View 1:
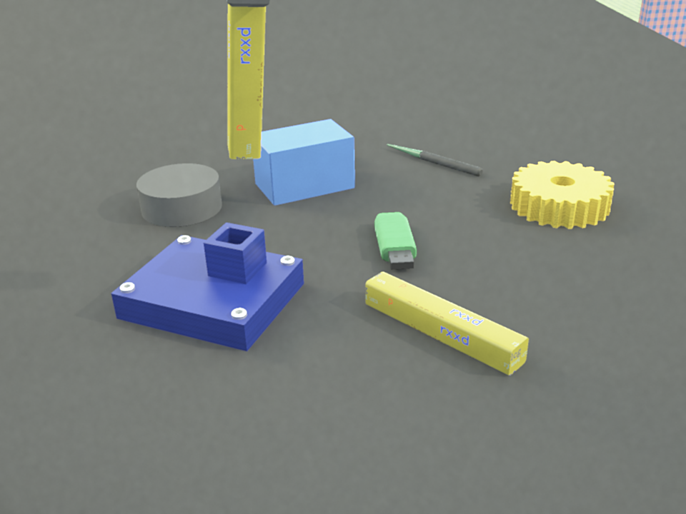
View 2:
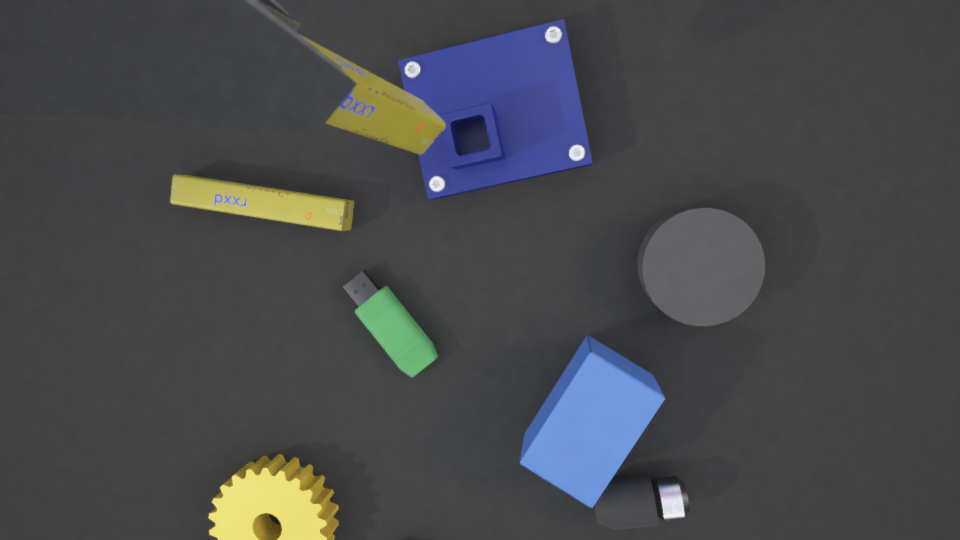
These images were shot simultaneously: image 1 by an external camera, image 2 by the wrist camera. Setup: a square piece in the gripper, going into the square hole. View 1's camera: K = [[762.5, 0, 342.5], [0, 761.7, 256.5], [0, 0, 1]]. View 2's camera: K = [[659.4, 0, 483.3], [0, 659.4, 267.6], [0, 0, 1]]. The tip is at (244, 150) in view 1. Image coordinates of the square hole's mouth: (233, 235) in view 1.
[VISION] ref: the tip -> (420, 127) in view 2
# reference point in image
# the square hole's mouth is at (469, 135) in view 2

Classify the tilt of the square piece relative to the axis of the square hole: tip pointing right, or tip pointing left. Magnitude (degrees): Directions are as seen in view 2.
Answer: Right, 11°
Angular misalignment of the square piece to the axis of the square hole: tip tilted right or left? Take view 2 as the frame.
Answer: Right
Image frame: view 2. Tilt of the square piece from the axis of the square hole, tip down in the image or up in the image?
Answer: Down
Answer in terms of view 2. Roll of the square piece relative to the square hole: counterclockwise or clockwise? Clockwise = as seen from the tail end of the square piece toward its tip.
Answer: Counterclockwise
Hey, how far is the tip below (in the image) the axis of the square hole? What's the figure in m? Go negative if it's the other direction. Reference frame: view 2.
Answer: 0.002
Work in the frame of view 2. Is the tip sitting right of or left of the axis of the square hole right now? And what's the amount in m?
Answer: Left, 0.010 m
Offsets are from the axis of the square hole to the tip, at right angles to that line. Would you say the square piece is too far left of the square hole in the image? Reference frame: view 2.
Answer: Yes
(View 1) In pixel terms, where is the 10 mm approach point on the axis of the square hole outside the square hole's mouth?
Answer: (231, 216)
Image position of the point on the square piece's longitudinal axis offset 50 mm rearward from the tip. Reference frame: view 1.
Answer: (245, 43)
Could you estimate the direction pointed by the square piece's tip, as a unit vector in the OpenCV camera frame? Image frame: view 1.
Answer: [-0.10, 0.77, 0.63]
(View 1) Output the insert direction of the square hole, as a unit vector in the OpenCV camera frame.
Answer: [0.02, 0.86, 0.51]
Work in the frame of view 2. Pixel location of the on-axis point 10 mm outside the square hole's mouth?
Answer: (466, 132)
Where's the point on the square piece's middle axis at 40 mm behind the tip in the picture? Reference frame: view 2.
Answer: (362, 101)
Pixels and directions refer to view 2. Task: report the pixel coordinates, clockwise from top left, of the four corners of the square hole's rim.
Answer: (448, 121), (483, 113), (490, 148), (456, 156)
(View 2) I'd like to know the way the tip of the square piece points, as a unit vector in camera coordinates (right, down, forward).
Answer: [0.30, -0.03, 0.95]
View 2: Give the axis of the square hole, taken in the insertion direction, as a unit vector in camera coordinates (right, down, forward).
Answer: [0.12, -0.09, 0.99]
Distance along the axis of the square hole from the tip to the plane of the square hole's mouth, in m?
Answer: 0.045 m
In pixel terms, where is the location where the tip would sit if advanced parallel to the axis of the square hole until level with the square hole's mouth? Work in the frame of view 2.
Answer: (444, 140)
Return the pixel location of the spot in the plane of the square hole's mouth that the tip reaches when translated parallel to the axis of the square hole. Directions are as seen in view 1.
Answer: (252, 239)
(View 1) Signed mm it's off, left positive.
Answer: -9 mm
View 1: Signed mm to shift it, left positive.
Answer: 9 mm
